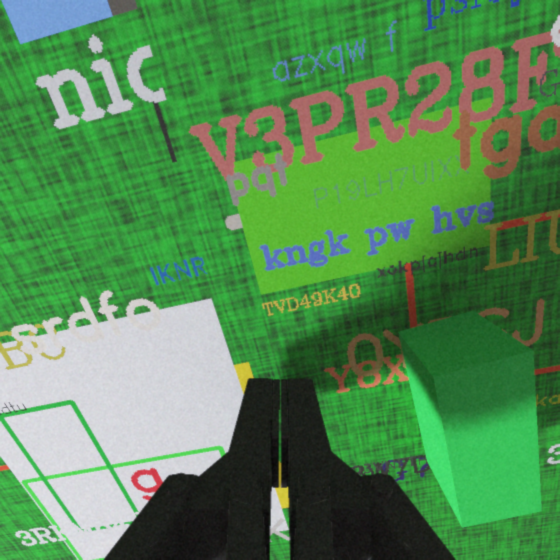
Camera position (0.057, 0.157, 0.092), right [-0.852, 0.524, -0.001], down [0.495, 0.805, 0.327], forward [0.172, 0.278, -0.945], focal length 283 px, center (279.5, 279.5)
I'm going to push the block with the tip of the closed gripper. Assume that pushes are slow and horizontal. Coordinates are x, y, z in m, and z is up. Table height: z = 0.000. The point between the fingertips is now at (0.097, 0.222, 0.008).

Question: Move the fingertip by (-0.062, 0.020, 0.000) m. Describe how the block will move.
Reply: It slides, and turns clockwise by about 40° (seen from above).

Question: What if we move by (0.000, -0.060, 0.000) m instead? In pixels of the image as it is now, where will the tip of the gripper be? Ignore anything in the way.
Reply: (177, 266)

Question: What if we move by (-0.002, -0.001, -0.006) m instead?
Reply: (283, 383)
